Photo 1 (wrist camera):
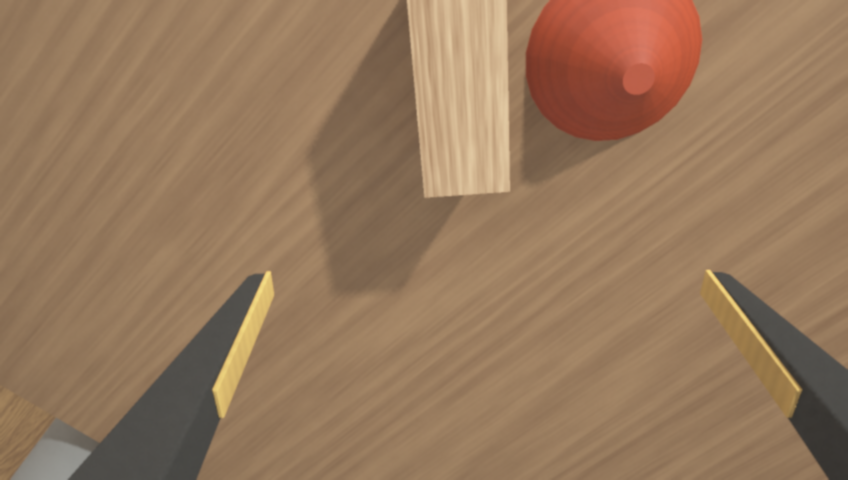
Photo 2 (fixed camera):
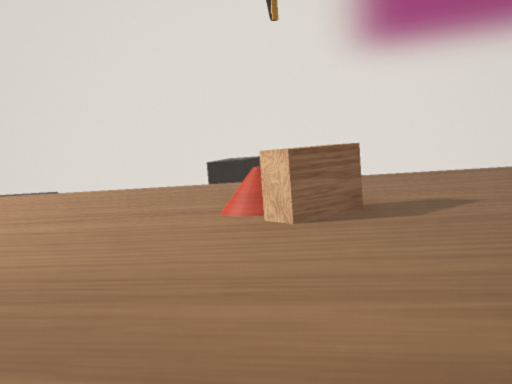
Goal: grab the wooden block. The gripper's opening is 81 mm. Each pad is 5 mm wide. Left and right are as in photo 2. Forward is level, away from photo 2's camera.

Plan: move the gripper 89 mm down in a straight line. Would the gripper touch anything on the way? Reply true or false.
false
